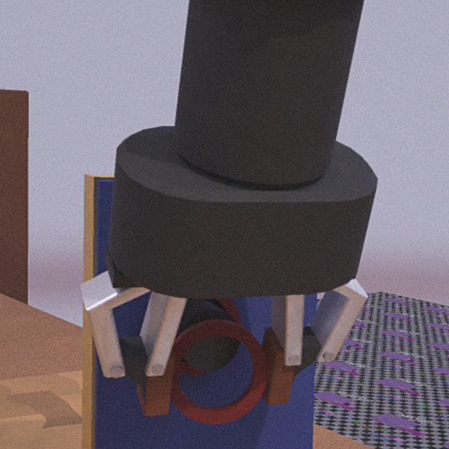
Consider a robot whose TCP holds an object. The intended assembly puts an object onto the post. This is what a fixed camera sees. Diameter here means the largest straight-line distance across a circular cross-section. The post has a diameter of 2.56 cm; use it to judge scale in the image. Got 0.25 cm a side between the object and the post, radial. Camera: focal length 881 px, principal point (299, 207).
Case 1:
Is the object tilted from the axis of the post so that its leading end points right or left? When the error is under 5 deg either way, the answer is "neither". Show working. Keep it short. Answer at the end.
Leading end at (214, 369)
10 mm back along its center line: (218, 375)
If it were straight, that would be at (222, 375)
The difference has a component of 3.5 px left
At about 2.49 px/mm, that's 3.5 / 2.49 = 1.4 mm
Its tail end leans asin(1.4 / 10) = 8° that way, so its leading end points right
So: right
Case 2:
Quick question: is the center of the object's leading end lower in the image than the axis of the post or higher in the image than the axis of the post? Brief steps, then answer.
Leading end at (214, 369), post at (210, 340)
Gap along the axis ≈ 8.4 mm
Pushed straight on, it lands at (209, 364)
Its miss has a component of 23.8 px down in the image
Scale that way ≈ 2.41 px/mm
Offset = 23.8 / 2.41 = 9.9 mm
So: lower
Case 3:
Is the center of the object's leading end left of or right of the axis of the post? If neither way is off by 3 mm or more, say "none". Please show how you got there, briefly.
Leading end at (214, 369), post at (210, 340)
Gap along the axis ≈ 8.4 mm
Pushed straight on, it lands at (209, 364)
Its miss has a component of 1.9 px left
Scale that way ≈ 2.38 px/mm
Offset = 1.9 / 2.38 = 0.8 mm
So: none
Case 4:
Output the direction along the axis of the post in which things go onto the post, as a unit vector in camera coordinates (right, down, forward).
[-0.37, -0.08, 0.93]
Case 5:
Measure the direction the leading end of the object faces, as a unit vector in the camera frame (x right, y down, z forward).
[-0.24, -0.07, 0.97]
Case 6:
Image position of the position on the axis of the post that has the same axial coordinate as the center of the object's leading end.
(216, 345)
